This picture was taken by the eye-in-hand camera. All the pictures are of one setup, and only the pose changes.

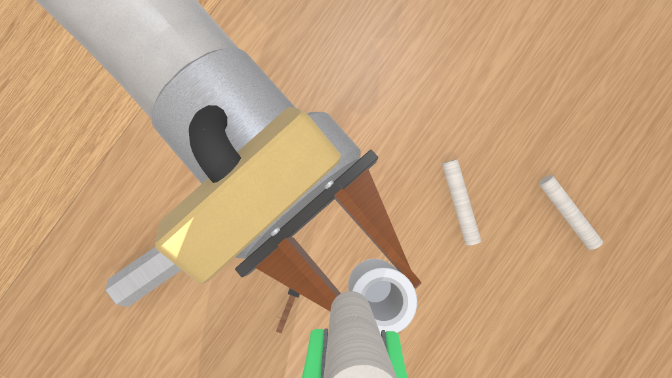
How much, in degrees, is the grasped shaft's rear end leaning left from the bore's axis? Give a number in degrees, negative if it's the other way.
0
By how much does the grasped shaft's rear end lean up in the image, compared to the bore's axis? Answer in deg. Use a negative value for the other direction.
0
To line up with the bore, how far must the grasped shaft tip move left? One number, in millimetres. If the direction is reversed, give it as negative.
-16
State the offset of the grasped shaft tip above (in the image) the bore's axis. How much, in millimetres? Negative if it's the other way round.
-4

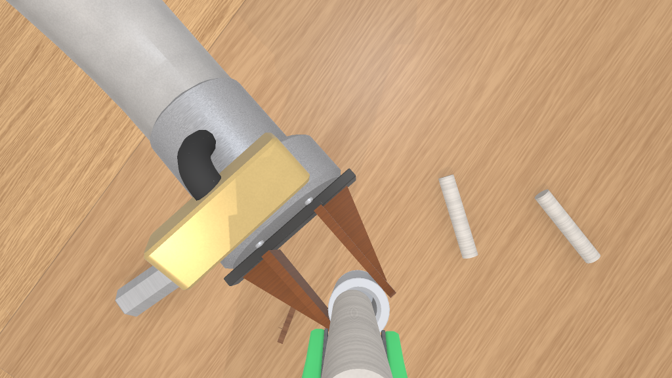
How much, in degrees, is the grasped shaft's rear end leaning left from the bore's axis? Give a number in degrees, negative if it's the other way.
-1
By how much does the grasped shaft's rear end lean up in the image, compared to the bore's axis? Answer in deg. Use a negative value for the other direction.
-3
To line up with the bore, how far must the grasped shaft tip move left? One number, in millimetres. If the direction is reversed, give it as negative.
-3
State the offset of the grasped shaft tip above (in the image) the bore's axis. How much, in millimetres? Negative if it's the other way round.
3

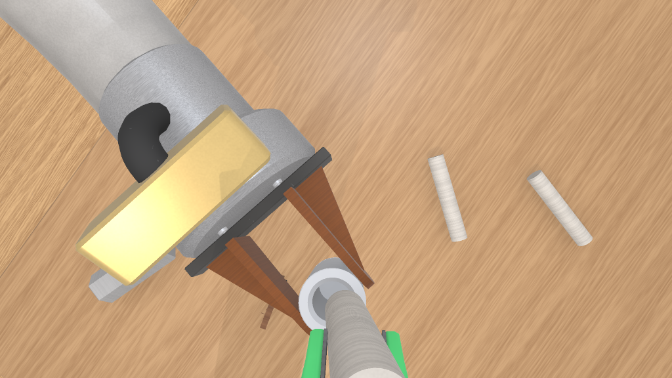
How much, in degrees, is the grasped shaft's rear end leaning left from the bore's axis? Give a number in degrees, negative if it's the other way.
-4
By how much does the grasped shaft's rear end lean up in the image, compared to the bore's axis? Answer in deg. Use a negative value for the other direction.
0
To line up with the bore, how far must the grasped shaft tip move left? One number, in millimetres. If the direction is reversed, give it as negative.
6
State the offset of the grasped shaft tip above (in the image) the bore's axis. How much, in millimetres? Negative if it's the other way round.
-3

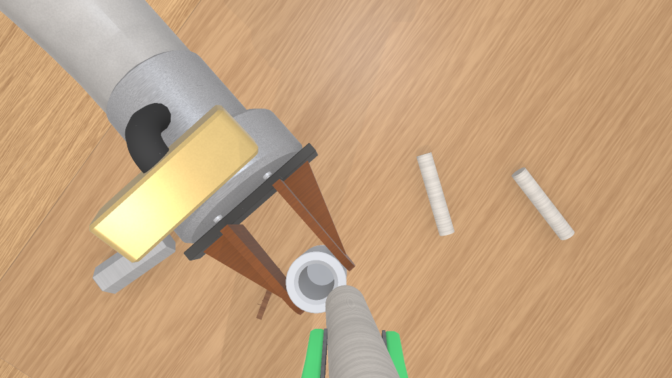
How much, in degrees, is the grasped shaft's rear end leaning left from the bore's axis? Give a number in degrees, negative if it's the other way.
-4
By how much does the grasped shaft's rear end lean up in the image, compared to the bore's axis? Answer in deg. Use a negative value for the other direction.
-3
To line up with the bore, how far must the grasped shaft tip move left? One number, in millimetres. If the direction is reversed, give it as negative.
15
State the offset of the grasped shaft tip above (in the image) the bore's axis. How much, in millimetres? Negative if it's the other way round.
-7

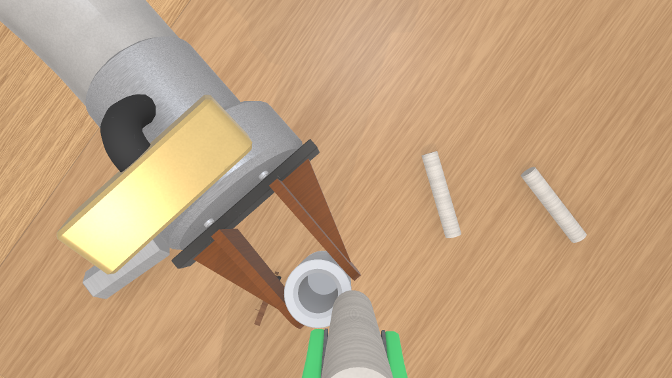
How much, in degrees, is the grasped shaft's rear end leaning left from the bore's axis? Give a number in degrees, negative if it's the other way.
0
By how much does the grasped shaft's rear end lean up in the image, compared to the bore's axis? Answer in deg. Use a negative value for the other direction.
0
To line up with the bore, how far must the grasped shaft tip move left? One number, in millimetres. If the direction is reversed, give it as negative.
16
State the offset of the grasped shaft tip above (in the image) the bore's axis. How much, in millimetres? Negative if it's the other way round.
-7

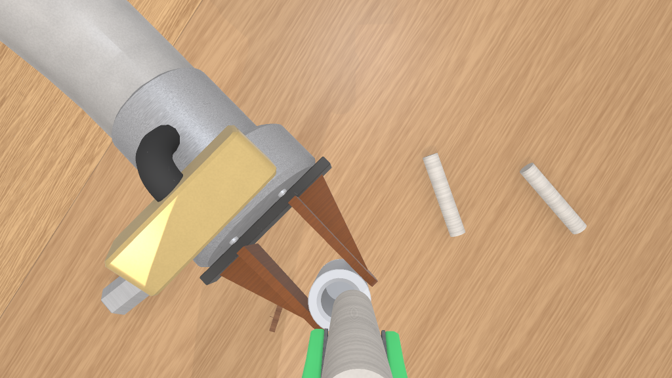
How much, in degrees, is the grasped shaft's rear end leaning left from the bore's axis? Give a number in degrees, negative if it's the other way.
0
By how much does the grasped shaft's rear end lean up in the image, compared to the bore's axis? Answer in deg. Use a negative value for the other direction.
0
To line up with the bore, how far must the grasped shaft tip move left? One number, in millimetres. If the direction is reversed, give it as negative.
6
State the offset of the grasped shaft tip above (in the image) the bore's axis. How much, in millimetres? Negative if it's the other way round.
-1
